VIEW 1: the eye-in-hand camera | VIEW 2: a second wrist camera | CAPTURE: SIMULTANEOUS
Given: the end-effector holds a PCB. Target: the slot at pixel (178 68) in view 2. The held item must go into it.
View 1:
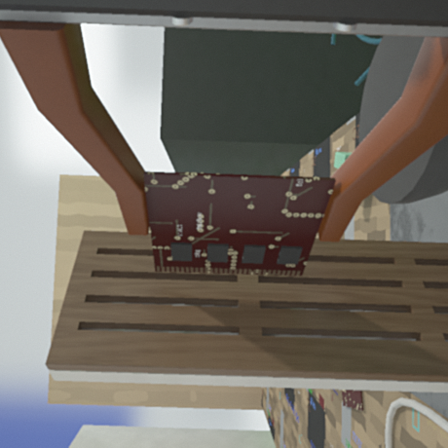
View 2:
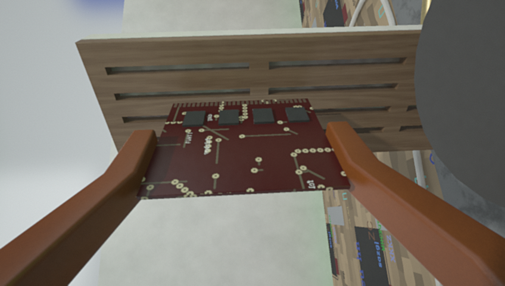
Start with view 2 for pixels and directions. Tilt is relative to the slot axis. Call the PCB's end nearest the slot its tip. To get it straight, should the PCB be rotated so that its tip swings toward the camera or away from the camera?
Away from the camera
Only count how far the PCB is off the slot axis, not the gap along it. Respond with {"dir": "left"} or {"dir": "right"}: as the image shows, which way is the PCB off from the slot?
{"dir": "right"}
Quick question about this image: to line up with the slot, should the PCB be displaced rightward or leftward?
It should be displaced leftward.
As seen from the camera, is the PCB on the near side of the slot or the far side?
far
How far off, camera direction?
5.9 mm too far from the camera.
